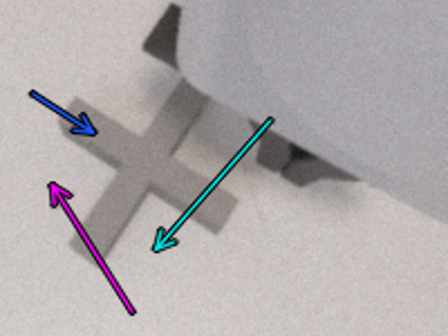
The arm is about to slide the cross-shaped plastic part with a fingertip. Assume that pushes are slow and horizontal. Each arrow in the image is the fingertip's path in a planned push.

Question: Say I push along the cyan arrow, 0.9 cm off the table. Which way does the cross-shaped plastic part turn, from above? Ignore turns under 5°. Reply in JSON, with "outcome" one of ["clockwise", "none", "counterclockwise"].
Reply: {"outcome": "clockwise"}
